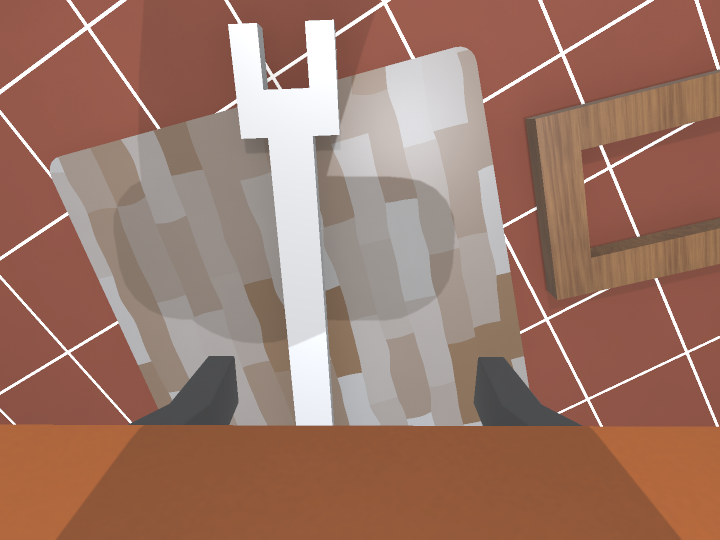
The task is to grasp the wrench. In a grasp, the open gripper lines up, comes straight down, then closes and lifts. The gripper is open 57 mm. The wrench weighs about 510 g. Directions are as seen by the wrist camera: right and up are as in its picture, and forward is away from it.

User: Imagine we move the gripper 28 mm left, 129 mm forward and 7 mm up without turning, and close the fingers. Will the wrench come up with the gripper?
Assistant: Yes

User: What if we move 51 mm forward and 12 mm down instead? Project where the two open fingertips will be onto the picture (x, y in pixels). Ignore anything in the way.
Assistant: (275, 381) and (439, 381)

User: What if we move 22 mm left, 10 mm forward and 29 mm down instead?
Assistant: (162, 483) and (382, 484)

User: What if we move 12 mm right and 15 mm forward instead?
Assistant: (296, 366) and (506, 367)

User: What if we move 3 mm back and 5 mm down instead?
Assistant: (233, 405) and (478, 406)

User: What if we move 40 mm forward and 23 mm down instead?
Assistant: (269, 421) and (445, 421)

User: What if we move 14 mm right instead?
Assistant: (293, 380) and (532, 381)
